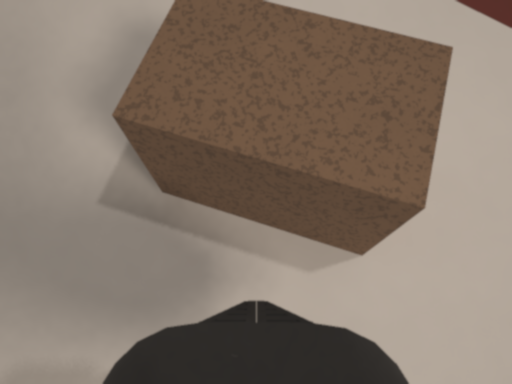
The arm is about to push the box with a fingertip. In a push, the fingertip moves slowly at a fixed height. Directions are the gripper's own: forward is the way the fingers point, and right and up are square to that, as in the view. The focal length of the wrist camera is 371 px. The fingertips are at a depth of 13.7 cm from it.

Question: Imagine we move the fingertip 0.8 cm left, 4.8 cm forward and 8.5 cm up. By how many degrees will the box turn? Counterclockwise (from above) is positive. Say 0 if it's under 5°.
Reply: -24

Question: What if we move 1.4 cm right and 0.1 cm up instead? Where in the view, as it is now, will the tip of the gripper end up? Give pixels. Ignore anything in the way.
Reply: [293, 318]

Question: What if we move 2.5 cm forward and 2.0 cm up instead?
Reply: [256, 247]
